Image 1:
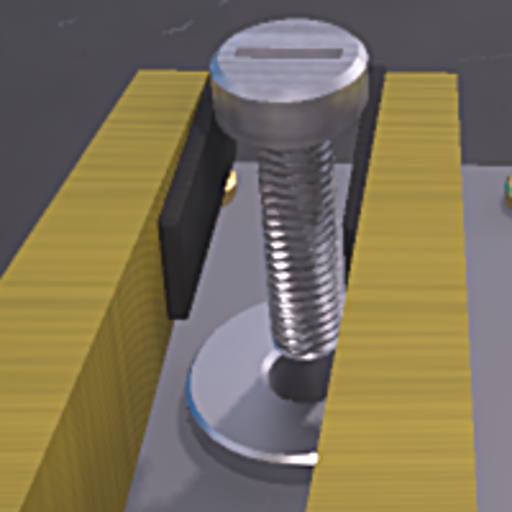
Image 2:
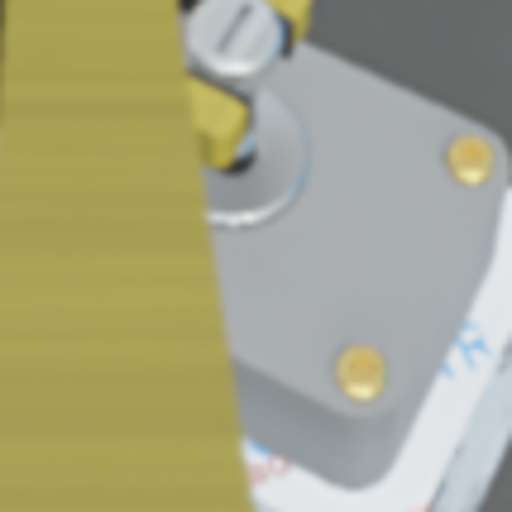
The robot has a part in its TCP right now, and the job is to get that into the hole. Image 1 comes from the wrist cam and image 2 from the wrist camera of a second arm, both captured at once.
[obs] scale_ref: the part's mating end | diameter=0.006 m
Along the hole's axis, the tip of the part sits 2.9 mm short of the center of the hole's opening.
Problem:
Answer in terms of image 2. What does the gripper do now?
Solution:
It's lined up and straight, so slide it straight in.
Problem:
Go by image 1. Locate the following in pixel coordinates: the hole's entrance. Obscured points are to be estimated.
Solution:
(311, 368)
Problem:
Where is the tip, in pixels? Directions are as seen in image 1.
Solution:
(308, 337)
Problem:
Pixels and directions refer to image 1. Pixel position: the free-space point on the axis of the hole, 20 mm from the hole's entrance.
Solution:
(298, 160)
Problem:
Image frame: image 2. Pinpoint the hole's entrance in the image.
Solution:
(232, 148)
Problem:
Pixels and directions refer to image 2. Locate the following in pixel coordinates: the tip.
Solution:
(234, 137)
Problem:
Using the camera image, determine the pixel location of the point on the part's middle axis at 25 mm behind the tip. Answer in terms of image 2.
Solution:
(234, 34)
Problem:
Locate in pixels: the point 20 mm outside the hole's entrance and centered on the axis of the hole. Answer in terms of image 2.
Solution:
(232, 69)
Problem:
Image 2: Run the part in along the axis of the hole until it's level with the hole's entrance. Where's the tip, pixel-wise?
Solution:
(234, 148)
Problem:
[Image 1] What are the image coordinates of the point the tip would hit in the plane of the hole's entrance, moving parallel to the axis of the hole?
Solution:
(310, 365)
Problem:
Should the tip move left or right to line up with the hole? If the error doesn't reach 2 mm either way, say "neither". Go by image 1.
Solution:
neither
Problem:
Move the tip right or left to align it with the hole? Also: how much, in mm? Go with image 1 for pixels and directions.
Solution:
Right, 0.1 mm
